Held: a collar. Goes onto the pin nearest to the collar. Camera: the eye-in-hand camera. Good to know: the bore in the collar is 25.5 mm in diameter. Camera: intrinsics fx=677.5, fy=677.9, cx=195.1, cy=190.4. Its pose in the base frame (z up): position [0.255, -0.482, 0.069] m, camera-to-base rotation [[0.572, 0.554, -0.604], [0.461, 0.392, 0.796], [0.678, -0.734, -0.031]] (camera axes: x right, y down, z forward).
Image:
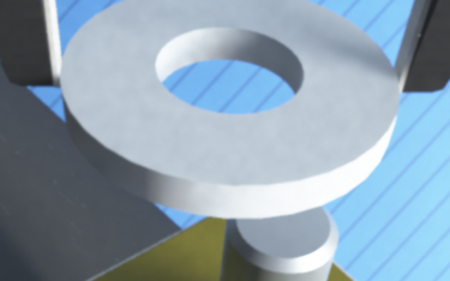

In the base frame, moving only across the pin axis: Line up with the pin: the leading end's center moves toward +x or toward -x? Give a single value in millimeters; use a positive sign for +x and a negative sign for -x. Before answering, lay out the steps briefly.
Move to the right ≈ 14.2 mm, along [0.70, 0.45, 0.56]
Move away from the viewer ≈ -1.2 mm, along [-0.71, 0.36, 0.60]
x: 14.2 × 0.7 + -1.2 × -0.71 = 10.8 mm
Final answer: 10.8

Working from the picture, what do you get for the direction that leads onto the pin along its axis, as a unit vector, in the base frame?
[-0.07, 0.82, -0.57]

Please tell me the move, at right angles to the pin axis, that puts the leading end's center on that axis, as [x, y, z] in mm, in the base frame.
[10.7, 5.9, 7.2]

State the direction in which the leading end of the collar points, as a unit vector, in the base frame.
[-0.07, 0.82, -0.57]

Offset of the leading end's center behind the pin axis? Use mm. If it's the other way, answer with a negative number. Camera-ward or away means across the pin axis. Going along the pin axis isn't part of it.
1.2

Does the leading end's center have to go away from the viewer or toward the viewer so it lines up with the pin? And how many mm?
1.2 mm toward

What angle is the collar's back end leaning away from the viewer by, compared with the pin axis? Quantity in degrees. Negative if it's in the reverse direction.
0

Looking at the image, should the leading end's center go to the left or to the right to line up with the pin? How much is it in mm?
14.2 mm right

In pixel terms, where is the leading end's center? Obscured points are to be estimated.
(226,100)

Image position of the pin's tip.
(283,221)

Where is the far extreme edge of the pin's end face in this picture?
(286,189)

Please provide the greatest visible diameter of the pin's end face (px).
95

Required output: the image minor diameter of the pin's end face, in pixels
68

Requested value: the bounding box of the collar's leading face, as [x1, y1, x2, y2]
[64, 15, 389, 219]

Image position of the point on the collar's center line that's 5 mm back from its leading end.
(229,77)

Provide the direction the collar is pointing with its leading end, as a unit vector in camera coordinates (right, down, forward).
[-0.05, 0.70, 0.71]

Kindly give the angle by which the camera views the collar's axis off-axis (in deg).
53

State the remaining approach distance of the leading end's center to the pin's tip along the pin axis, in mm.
27.9 mm

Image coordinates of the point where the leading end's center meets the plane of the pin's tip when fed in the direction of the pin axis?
(216,207)

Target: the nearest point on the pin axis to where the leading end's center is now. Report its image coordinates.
(305,115)
